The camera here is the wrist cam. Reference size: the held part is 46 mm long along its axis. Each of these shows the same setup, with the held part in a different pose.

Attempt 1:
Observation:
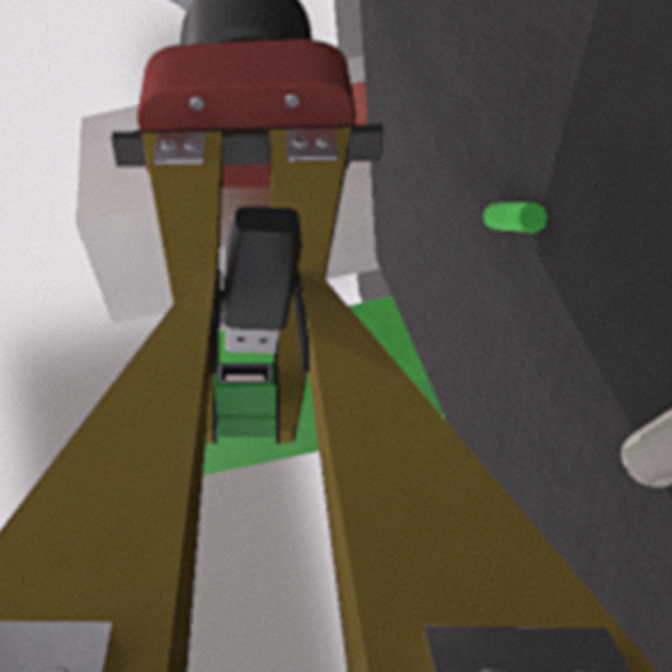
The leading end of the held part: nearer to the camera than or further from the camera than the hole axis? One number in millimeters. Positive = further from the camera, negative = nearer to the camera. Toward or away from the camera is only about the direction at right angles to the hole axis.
-2
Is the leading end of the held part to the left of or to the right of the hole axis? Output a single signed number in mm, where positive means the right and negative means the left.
+2
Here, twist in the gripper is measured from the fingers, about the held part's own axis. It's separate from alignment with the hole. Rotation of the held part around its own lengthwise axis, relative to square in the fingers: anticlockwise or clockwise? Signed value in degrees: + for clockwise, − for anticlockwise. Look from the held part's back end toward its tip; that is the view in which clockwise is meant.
0
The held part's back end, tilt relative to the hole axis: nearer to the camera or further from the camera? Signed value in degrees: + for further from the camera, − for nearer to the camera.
-7
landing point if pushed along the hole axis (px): [251, 378]

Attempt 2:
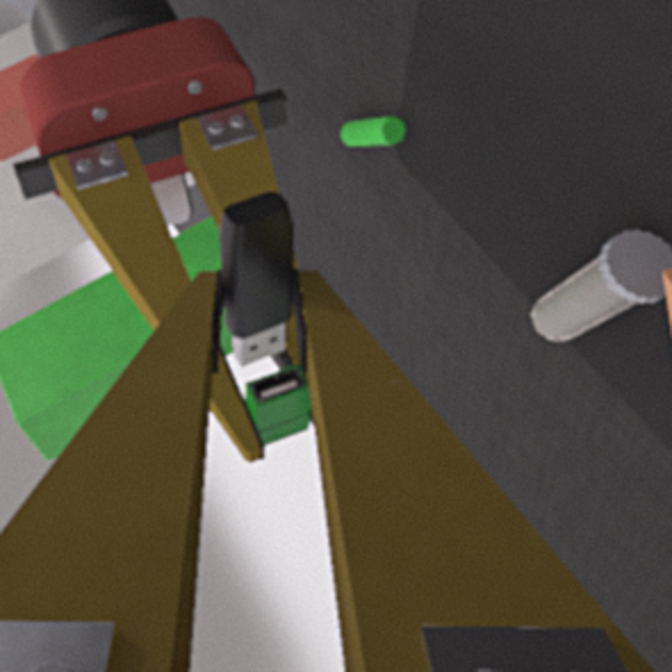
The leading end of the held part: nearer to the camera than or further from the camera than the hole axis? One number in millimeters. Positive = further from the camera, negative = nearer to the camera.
0
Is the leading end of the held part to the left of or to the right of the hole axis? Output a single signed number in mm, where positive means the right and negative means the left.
-4
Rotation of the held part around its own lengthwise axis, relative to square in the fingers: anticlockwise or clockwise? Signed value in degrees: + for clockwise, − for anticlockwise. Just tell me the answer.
-27
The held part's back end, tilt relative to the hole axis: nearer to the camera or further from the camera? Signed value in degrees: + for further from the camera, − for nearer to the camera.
+6
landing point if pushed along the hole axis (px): [260, 385]

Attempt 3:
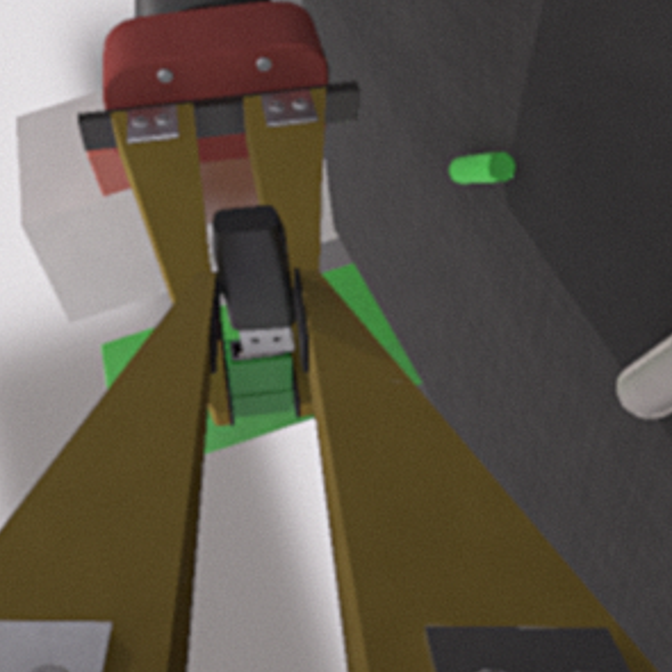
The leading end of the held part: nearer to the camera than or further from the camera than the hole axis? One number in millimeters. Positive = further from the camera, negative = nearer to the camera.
0
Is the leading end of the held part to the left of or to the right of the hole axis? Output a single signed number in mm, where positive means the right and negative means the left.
+3
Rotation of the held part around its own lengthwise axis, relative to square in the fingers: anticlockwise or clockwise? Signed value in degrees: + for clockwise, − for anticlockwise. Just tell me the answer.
0
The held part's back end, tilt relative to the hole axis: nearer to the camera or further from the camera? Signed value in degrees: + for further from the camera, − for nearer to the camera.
-5
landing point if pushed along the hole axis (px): [268, 346]

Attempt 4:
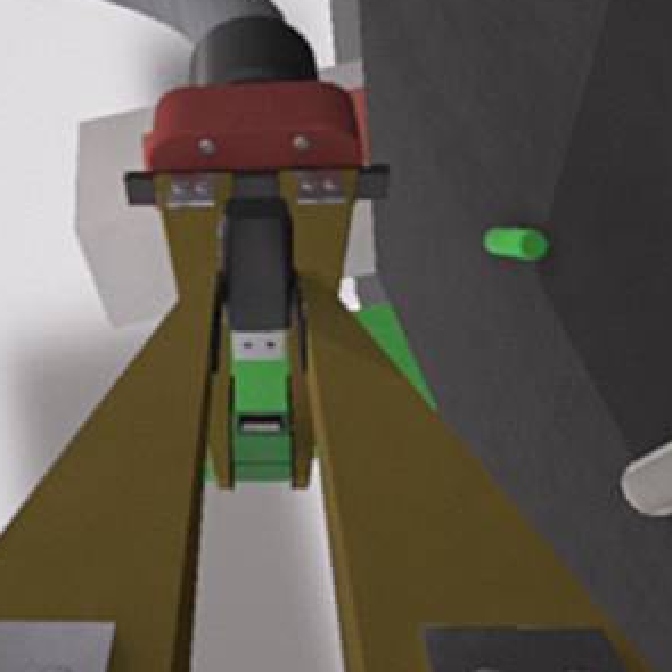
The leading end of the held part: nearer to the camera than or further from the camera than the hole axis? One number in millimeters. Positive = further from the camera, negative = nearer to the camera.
0
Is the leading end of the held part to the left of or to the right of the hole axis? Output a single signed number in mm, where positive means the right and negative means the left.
0
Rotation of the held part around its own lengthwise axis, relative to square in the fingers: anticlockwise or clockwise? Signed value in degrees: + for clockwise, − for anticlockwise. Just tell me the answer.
0
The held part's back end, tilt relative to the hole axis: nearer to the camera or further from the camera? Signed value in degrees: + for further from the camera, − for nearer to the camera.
0
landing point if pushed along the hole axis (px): [261, 422]

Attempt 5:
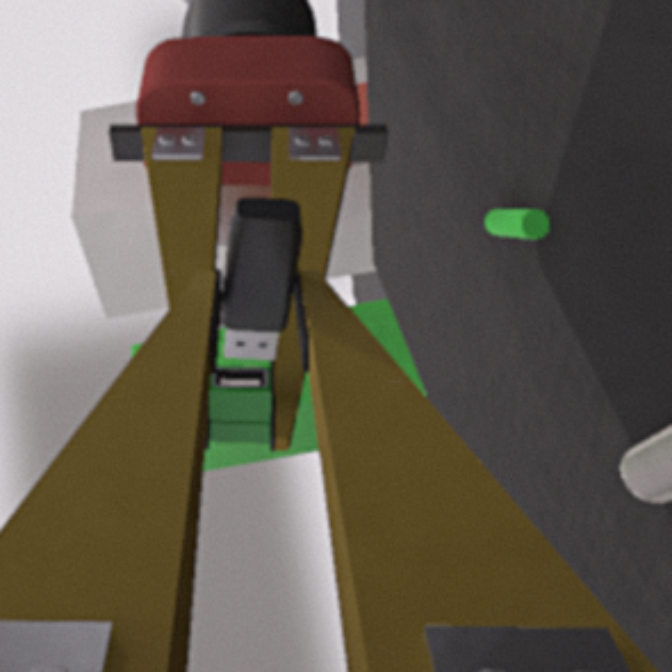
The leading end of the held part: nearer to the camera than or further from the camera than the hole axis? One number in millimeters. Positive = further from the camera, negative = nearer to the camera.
+1
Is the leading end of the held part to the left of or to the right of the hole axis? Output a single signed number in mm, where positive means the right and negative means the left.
+2
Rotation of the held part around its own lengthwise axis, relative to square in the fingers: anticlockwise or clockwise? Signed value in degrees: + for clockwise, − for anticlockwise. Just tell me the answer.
0
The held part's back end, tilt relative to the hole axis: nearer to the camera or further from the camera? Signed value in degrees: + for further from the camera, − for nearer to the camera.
0
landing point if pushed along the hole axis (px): [249, 375]
